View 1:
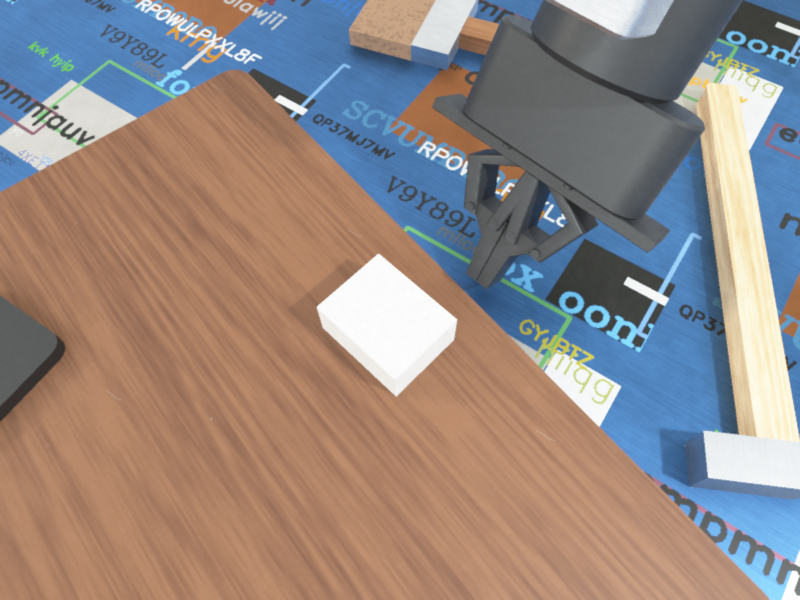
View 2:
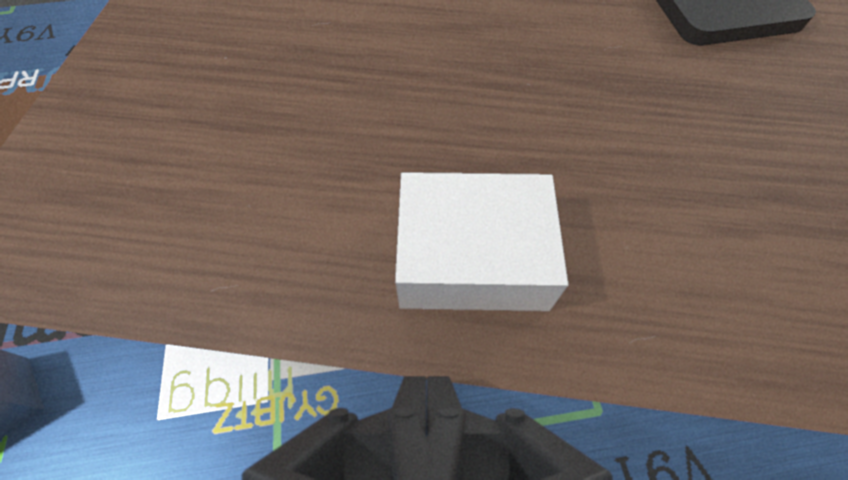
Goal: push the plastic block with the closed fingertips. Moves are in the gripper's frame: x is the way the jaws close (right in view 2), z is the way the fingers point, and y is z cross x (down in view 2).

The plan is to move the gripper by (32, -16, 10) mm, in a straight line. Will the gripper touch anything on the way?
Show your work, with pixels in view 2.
Path of the gripper's tip: (426, 402) to (524, 340)
Height above the table: 11 mm to 11 mm
Nothing is in the way.
Answer: No.

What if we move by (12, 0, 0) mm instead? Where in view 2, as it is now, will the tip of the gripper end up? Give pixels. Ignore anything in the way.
(466, 402)

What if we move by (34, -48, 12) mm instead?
(529, 243)
